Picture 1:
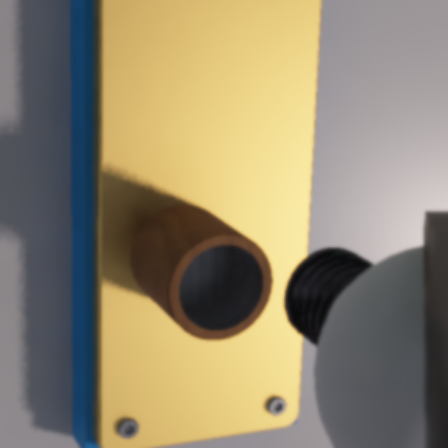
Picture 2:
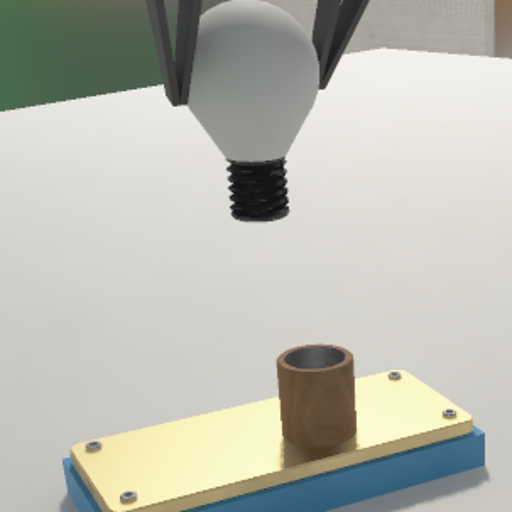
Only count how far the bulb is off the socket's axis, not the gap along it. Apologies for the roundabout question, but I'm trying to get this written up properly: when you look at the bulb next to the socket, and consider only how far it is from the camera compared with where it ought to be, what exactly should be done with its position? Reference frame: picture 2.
Move it farther from the camera

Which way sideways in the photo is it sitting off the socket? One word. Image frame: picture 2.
left

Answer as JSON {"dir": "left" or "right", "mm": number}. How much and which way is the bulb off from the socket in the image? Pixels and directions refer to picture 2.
{"dir": "left", "mm": 10.5}
